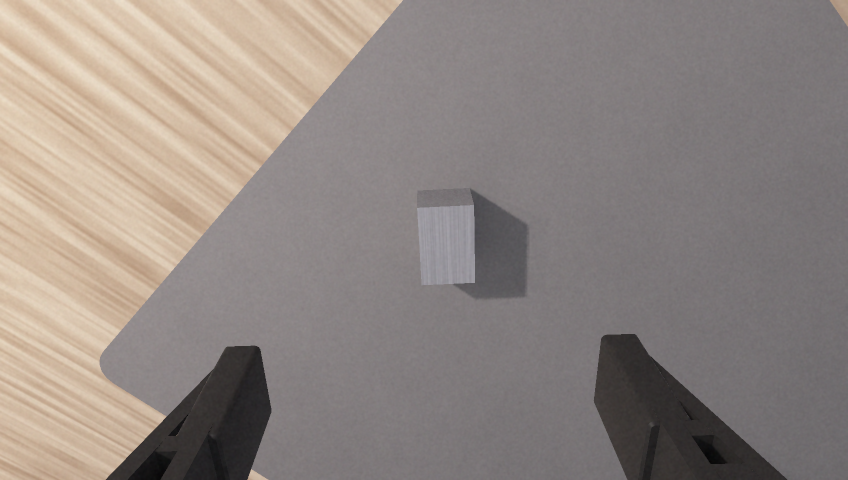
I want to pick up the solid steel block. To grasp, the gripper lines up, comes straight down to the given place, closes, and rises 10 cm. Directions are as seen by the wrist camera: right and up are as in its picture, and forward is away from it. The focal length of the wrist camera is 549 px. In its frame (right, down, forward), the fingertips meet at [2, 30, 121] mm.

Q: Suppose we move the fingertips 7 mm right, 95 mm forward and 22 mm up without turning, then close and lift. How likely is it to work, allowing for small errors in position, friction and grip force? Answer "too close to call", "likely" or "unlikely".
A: too close to call

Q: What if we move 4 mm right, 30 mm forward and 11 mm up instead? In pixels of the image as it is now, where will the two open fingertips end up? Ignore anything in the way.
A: [310, 310] and [575, 302]

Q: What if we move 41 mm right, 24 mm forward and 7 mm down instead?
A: [446, 382] and [722, 373]

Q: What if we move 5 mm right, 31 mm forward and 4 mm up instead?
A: [316, 336] and [578, 328]

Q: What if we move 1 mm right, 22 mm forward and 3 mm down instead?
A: [295, 368] and [574, 360]
